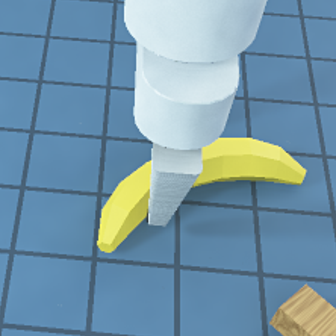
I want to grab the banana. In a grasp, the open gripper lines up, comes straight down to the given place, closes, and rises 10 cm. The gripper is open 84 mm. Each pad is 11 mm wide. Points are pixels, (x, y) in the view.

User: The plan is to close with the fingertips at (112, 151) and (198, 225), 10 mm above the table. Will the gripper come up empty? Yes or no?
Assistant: No
